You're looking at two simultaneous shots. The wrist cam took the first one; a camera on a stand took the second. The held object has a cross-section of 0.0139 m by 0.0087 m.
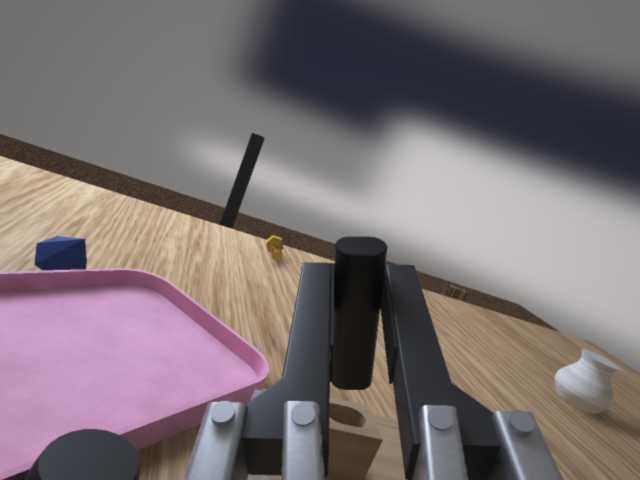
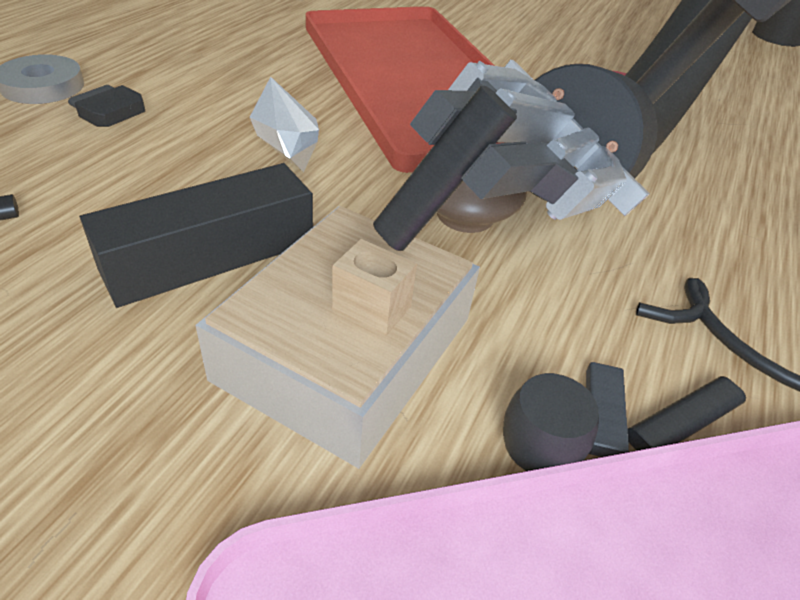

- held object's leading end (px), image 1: [351, 379]
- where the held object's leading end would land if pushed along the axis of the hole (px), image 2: [385, 267]
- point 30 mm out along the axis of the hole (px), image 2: [380, 191]
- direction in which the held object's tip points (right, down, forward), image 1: [-0.01, 0.82, 0.57]
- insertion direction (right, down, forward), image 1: [-0.37, 0.91, 0.20]
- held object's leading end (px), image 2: [388, 236]
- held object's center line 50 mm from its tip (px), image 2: [487, 116]
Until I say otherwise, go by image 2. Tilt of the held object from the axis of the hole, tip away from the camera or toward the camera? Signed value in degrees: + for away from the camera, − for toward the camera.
-5
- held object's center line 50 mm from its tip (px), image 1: [360, 261]
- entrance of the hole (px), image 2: [375, 264]
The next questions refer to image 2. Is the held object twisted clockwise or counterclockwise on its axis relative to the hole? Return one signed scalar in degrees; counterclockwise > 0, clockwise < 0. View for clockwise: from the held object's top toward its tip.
-9
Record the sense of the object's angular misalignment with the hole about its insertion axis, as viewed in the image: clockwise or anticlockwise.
clockwise
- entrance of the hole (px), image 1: [345, 414]
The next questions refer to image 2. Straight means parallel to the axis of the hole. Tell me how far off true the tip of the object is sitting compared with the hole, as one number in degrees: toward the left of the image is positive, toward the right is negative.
30°
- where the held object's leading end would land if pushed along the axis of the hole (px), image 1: [335, 413]
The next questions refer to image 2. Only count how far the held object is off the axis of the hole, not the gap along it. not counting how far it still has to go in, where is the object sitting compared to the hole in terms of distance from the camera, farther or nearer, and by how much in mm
nearer, 1 mm
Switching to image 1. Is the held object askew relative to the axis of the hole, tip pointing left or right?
right
